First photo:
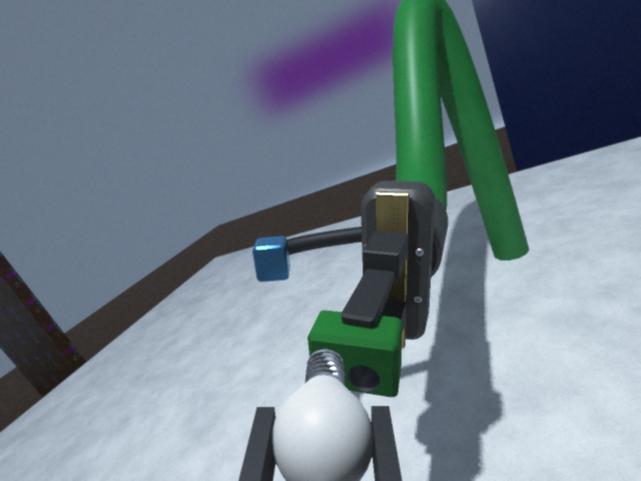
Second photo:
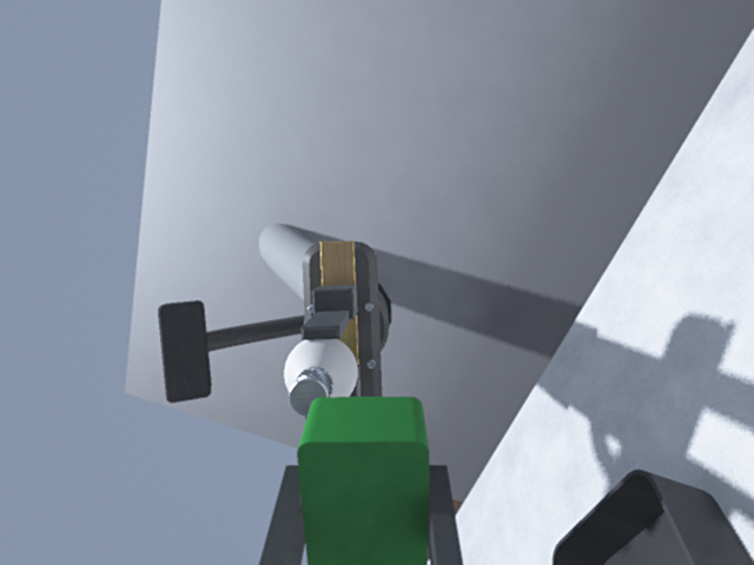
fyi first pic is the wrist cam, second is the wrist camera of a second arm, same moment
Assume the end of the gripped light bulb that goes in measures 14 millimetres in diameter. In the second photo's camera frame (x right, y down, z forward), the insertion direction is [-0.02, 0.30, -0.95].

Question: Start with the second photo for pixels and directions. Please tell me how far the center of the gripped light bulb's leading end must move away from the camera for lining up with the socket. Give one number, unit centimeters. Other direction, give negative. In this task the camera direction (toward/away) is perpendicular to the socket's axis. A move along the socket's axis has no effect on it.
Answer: 0.55
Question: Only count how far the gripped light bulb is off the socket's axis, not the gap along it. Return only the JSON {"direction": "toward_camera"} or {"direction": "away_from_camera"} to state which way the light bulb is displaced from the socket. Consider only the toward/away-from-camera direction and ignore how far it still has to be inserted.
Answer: {"direction": "toward_camera"}
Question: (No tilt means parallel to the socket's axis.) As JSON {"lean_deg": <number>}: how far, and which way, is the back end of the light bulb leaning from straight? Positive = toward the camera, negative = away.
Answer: {"lean_deg": -14}
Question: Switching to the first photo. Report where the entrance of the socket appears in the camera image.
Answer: (363,378)
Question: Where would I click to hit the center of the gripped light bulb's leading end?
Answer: (325,363)
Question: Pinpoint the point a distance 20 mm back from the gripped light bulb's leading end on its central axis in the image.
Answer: (323,405)
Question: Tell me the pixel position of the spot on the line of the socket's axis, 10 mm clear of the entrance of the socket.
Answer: (359,395)
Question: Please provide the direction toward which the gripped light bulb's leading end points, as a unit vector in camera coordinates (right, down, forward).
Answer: [0.04, -0.37, 0.93]
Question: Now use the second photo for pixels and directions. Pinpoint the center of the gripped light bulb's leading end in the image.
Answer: (308,397)
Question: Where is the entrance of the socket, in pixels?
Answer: (384,468)
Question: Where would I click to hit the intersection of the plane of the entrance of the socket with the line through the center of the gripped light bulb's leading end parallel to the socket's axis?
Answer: (295,440)
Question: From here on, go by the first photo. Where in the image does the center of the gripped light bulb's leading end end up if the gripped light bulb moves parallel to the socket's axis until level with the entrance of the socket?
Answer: (338,328)
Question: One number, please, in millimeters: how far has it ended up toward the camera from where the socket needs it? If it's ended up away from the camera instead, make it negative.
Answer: +21.9 mm
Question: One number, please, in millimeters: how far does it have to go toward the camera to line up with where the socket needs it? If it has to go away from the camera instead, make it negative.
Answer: -21.9 mm
